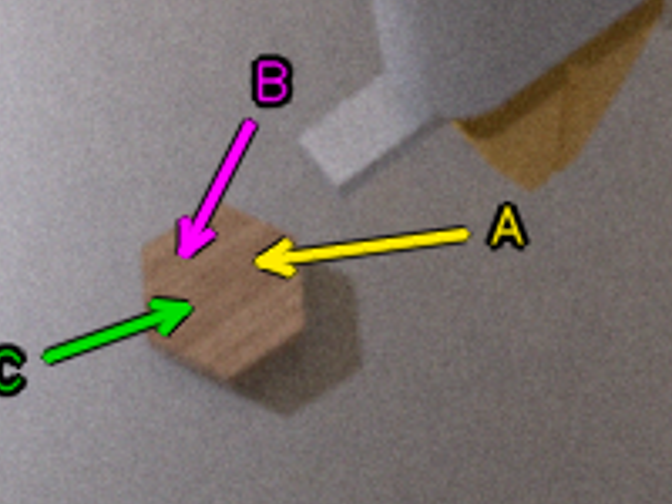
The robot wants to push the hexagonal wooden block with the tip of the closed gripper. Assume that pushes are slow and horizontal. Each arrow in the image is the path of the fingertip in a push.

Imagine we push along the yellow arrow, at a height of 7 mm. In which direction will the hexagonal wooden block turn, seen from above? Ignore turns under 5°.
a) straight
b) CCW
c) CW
b
